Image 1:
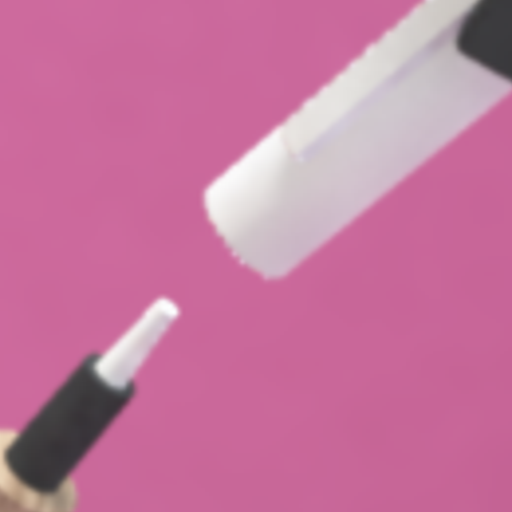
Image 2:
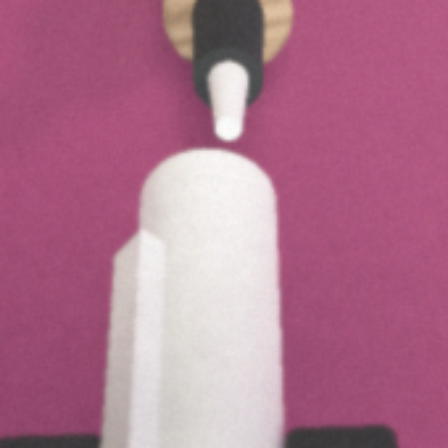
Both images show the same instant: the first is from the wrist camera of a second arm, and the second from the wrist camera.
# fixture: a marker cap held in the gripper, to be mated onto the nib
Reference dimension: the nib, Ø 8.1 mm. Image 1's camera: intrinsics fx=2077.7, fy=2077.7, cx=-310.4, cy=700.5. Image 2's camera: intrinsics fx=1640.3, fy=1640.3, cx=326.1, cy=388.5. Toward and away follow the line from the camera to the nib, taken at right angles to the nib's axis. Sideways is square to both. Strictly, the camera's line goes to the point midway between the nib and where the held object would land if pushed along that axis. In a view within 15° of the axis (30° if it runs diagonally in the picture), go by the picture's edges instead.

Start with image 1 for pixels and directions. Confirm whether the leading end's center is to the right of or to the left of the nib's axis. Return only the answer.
Right
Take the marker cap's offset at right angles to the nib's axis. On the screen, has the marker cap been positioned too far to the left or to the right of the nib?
It has been positioned too far to the right.
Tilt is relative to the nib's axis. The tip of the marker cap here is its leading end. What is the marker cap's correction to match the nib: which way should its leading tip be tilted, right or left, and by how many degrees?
Right, 9.6 degrees
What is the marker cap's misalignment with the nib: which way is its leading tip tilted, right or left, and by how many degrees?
Left, 9.6 degrees
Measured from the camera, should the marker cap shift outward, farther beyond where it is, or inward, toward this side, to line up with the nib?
Outward
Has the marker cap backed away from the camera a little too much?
No
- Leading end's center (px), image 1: (243, 234)
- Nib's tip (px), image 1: (167, 307)
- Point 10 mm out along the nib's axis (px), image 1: (224, 240)
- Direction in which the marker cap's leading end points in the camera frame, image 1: [-0.60, 0.50, 0.63]
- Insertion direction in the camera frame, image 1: [-0.47, 0.61, 0.63]
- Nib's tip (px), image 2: (228, 128)
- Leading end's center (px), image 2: (208, 201)
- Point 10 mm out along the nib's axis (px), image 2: (228, 177)
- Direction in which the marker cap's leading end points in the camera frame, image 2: [-0.04, -0.71, 0.70]
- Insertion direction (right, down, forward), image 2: [-0.05, -0.59, 0.81]
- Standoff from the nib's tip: 12.6 mm
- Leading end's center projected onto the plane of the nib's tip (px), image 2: (209, 137)
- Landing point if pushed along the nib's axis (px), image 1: (171, 319)
